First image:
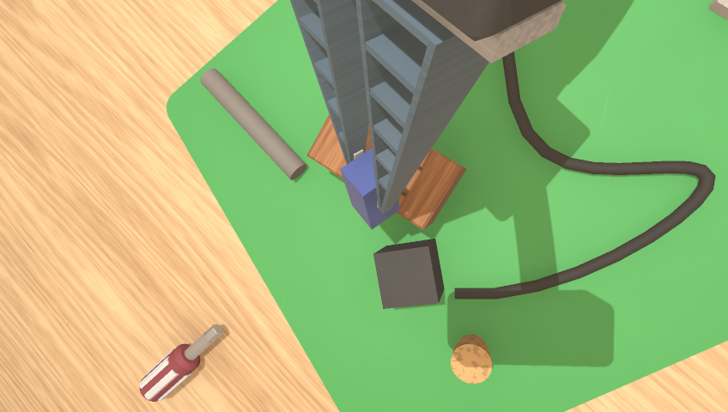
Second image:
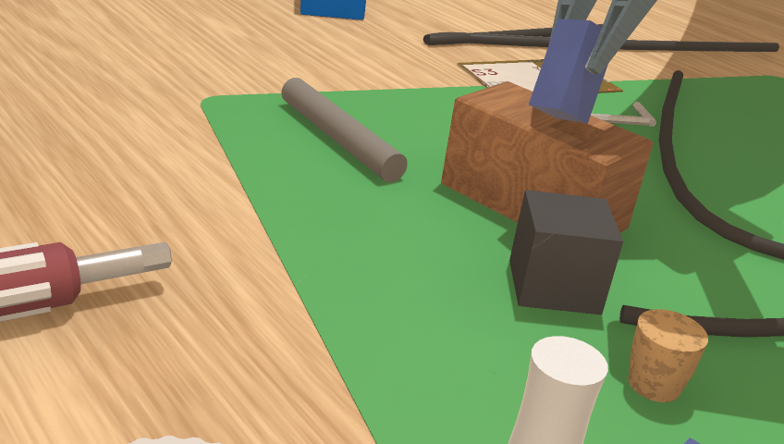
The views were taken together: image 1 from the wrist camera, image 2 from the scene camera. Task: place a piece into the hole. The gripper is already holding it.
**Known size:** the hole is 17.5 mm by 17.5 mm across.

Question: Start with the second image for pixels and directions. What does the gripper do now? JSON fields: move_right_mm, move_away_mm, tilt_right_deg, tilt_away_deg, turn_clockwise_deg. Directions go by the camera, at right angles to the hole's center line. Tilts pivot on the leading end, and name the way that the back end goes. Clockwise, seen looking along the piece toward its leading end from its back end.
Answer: {"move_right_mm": 8.9, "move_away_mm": 17.6, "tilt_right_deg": -5, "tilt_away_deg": -30, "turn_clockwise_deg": -17}
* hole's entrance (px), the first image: x=399, y=173
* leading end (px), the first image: x=375, y=207
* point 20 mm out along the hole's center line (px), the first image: x=391, y=173
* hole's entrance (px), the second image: x=577, y=128
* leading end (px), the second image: x=558, y=114
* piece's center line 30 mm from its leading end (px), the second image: x=582, y=41
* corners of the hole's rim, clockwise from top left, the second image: x=548, y=126, x=571, y=116, x=606, y=131, x=584, y=141
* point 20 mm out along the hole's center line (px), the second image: x=588, y=83
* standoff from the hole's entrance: 11 mm
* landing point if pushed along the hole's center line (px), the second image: x=551, y=140
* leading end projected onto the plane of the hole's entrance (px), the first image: x=381, y=206
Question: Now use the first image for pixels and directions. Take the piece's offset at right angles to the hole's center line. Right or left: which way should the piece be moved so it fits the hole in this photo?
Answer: right
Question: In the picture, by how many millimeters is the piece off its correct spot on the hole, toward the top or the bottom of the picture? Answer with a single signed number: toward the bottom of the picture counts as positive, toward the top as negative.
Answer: +17 mm
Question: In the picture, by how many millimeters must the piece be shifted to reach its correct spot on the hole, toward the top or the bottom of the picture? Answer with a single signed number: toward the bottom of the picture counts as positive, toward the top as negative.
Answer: -17 mm
